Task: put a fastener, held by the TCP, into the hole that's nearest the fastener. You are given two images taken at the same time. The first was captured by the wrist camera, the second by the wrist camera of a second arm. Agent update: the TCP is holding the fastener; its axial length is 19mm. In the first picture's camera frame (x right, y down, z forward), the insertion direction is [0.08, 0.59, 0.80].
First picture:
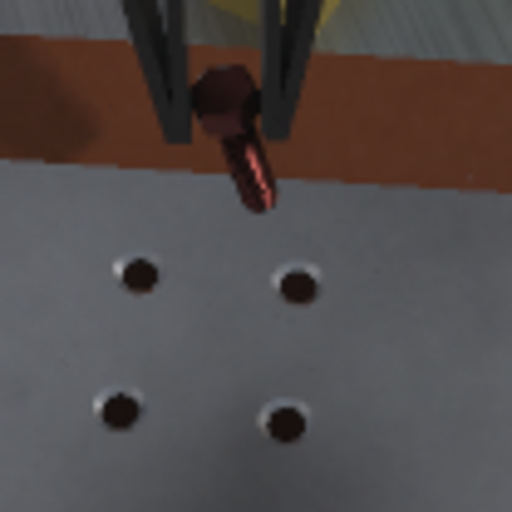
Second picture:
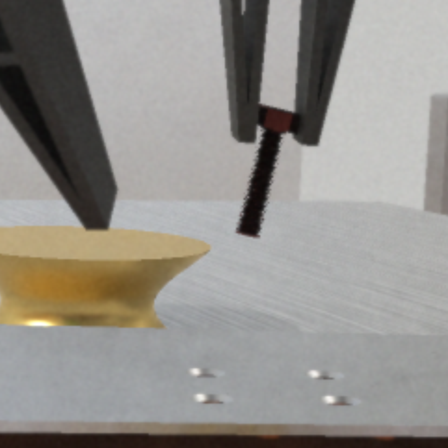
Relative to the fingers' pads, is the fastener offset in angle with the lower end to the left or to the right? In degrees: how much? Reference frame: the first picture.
right, 11°
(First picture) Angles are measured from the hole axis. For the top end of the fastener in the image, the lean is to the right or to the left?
left
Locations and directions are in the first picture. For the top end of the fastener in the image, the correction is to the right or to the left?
right
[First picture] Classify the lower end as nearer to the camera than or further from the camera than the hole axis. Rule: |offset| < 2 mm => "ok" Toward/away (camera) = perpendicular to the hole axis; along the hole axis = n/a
nearer
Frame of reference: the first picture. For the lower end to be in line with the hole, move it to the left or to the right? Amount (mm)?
right, 4.4 mm
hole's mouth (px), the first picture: [298, 283]
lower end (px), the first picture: [260, 197]
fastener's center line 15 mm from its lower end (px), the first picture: [230, 114]
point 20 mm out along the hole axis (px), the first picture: [302, 188]
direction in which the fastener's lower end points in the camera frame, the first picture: [0.27, 0.57, 0.78]
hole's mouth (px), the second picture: [211, 398]
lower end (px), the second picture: [247, 235]
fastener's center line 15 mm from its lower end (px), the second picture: [272, 135]
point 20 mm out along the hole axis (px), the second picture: [218, 261]
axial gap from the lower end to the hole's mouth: 23.5 mm
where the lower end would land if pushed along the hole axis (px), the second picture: [238, 393]
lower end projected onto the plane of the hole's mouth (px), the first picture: [259, 309]
